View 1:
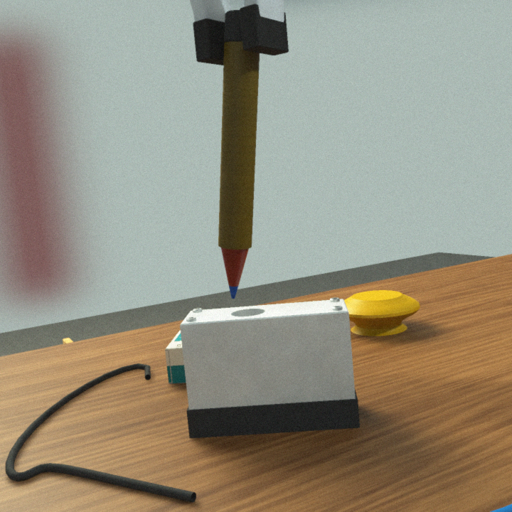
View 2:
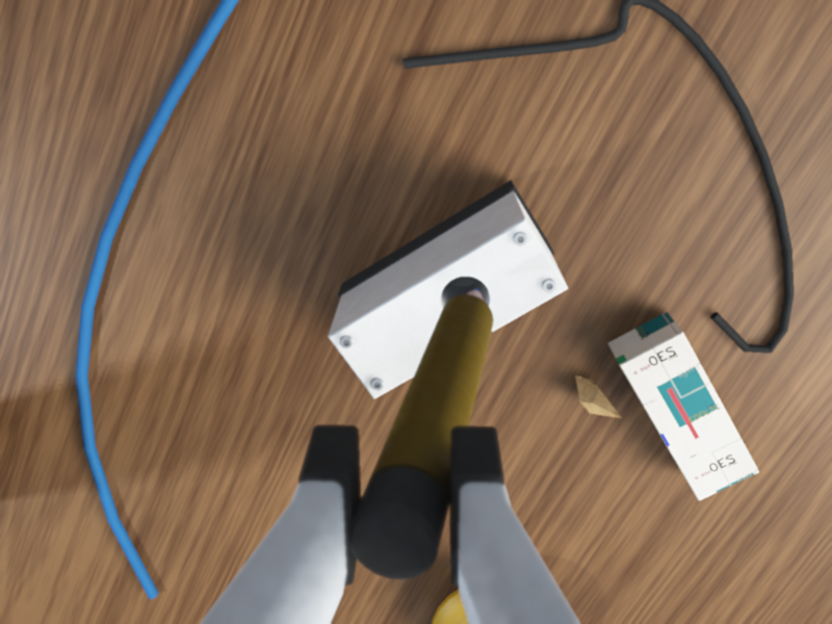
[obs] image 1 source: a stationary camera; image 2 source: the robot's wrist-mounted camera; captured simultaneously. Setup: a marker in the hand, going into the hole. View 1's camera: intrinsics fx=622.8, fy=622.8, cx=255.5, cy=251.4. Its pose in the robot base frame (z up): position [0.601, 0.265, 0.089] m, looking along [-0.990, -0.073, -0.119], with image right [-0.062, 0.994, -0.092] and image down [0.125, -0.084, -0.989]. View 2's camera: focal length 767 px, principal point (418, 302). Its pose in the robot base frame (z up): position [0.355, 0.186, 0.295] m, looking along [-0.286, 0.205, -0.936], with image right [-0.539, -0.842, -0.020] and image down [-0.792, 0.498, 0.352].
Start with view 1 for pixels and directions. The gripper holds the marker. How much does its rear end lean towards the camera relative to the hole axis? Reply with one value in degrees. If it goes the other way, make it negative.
6
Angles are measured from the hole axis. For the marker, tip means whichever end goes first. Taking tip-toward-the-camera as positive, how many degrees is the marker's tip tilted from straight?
-6 degrees
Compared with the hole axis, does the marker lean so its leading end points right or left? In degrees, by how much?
Left, 7 deg
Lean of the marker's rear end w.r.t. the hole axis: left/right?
Right
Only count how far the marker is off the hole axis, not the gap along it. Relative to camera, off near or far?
Near
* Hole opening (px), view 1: (248, 312)
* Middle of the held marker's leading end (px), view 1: (233, 298)
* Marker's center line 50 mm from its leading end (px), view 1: (236, 208)
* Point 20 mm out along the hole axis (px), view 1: (244, 277)
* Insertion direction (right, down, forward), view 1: [0.09, 0.99, 0.12]
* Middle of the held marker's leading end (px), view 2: (476, 290)
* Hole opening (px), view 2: (465, 299)
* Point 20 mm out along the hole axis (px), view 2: (467, 318)
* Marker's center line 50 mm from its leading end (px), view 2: (458, 343)
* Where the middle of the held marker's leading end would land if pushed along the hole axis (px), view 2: (475, 282)
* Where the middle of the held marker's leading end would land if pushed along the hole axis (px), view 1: (234, 315)
